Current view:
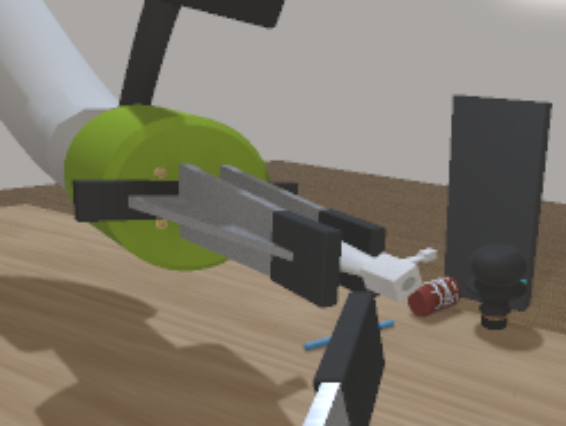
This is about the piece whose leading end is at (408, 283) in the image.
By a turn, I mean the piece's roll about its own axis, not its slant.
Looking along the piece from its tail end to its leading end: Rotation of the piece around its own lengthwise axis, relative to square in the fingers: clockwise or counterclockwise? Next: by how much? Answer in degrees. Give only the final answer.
clockwise, 25°
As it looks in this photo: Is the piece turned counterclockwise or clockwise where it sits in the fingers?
counterclockwise
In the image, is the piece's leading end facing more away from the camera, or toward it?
toward
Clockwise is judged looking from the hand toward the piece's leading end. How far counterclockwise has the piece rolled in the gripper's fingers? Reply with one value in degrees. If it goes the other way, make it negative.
-25
